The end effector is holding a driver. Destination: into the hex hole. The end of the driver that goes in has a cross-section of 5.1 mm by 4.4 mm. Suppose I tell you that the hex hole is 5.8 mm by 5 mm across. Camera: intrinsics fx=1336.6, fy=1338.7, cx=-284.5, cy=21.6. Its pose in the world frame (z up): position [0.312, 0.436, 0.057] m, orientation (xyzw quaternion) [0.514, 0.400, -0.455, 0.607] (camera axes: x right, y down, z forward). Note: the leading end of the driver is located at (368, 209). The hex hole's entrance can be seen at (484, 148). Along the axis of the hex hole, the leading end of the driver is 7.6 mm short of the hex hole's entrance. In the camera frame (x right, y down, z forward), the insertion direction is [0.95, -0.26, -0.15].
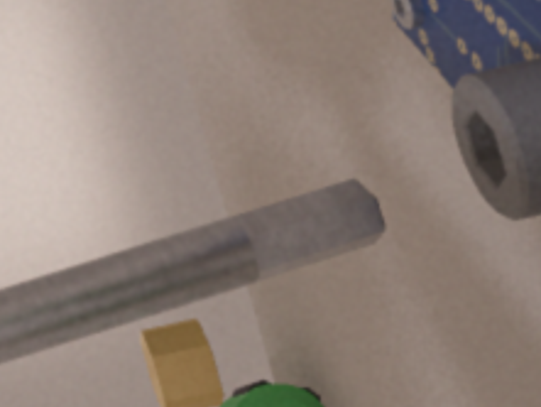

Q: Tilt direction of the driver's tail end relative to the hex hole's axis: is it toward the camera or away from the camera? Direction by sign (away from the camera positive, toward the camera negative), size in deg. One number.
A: -10
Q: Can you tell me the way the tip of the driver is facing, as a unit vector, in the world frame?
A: [-0.03, -0.19, -0.98]
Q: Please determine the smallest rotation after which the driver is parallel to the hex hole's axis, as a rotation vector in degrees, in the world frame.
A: [11, -1, 0]
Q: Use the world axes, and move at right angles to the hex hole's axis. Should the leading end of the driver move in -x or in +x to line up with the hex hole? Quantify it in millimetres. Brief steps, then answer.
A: Move down in the image ≈ -2.3 mm, along [0.97, 0.25, 0.00]
Move away from the camera ≈ -4.4 mm, along [0.25, -0.97, 0.00]
x: -2.3 × 0.97 + -4.4 × 0.25 = -3.3 mm
Final answer: 3.3 mm -x
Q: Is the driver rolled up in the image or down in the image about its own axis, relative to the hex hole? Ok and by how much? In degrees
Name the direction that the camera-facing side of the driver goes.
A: 0 deg
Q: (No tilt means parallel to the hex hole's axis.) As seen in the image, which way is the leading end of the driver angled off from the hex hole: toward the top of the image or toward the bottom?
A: top
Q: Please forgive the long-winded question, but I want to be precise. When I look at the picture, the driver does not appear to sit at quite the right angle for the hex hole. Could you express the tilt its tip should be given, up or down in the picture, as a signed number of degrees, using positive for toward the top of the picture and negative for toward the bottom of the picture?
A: -4°
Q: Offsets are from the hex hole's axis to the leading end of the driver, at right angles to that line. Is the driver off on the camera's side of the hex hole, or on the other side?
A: the other side
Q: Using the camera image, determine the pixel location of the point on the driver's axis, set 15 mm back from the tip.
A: (176, 270)
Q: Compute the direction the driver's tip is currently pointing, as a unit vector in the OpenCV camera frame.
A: [0.96, -0.29, 0.04]
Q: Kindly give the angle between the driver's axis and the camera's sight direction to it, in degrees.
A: 66
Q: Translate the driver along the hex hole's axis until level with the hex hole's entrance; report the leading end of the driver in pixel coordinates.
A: (474, 185)
